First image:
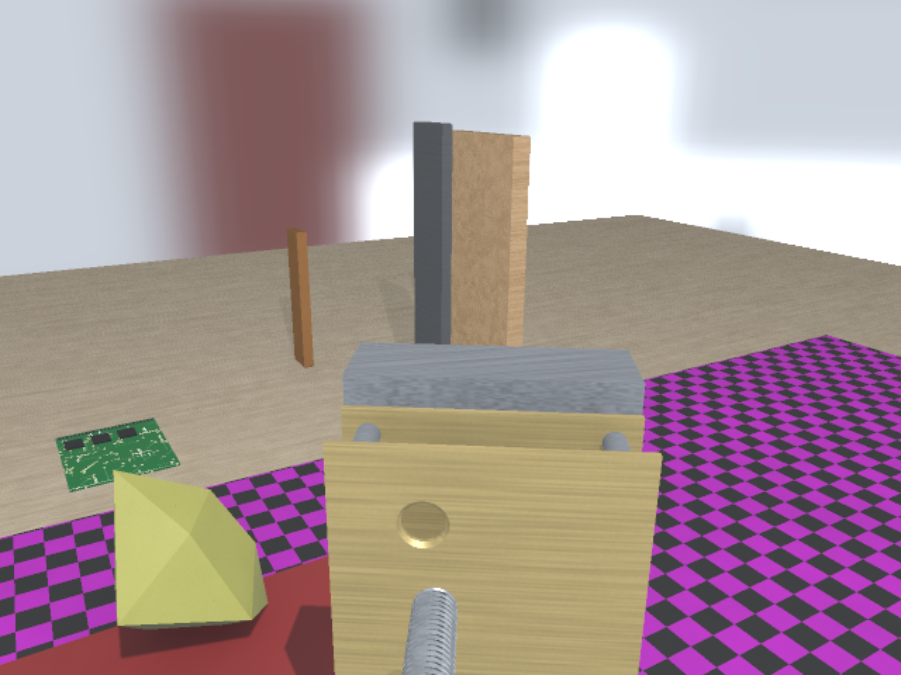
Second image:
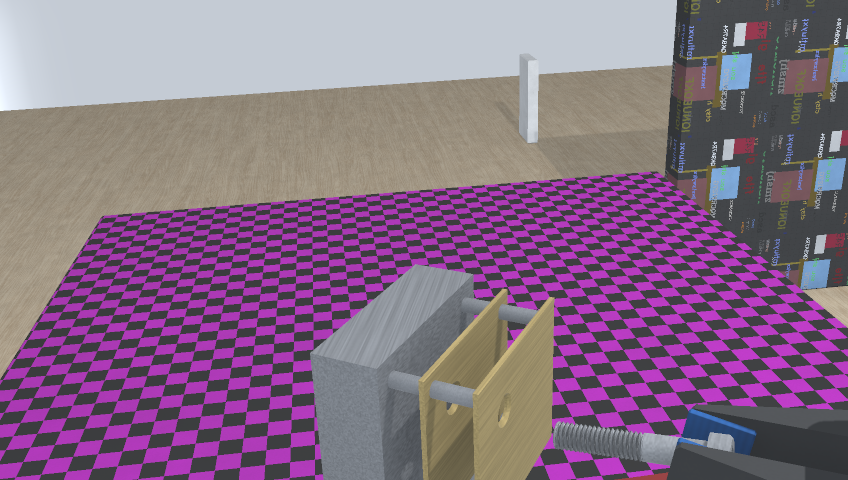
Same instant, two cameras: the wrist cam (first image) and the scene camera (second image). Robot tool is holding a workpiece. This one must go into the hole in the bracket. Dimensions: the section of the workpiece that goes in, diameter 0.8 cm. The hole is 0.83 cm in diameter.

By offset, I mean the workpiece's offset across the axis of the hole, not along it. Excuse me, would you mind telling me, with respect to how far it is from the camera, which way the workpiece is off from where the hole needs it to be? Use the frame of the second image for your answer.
Too far from the camera
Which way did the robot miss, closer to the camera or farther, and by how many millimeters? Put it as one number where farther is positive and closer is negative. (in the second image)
+6.7 mm
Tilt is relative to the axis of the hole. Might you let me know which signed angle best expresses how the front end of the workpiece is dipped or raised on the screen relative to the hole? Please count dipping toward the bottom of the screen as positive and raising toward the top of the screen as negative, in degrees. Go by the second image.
+6°
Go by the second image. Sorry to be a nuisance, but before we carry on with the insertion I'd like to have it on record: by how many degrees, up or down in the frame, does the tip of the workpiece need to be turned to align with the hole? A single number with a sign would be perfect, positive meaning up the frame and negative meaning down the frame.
+6°
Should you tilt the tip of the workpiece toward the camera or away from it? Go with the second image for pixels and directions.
toward
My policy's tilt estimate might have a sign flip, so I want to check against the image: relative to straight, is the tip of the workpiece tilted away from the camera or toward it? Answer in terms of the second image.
The tip is tilted away from the camera.
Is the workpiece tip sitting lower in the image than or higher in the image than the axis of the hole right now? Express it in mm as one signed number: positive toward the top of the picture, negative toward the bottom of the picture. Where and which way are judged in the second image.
-3.2
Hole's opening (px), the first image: (422, 525)
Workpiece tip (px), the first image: (434, 606)
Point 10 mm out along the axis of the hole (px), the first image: (417, 557)
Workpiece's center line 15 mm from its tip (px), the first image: (429, 664)
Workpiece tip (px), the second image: (556, 434)
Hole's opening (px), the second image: (504, 410)
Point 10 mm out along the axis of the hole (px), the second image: (538, 418)
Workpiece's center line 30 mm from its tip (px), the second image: (664, 450)
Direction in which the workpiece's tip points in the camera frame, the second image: [-0.90, -0.03, 0.44]
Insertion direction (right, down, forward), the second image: [-0.89, -0.14, 0.43]
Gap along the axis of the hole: 14.5 mm
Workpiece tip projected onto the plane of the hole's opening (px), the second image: (509, 423)
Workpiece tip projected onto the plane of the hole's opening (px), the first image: (441, 555)
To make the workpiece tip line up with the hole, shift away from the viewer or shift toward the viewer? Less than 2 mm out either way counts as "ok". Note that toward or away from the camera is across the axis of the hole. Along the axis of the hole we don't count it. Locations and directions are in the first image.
Toward
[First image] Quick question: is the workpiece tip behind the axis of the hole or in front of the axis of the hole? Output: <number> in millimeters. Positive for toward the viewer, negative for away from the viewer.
-6.1
